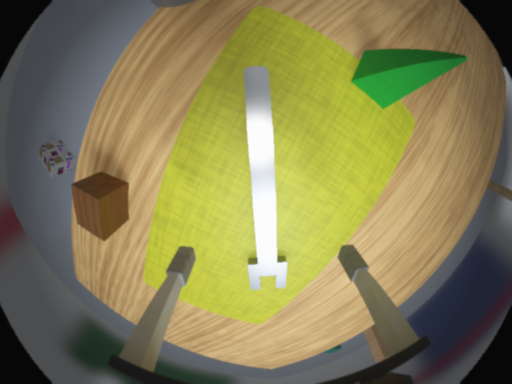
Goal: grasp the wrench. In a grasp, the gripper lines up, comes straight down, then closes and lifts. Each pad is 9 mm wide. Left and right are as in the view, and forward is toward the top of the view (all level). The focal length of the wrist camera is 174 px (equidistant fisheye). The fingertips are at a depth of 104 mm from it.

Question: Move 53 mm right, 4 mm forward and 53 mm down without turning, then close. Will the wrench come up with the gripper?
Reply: No
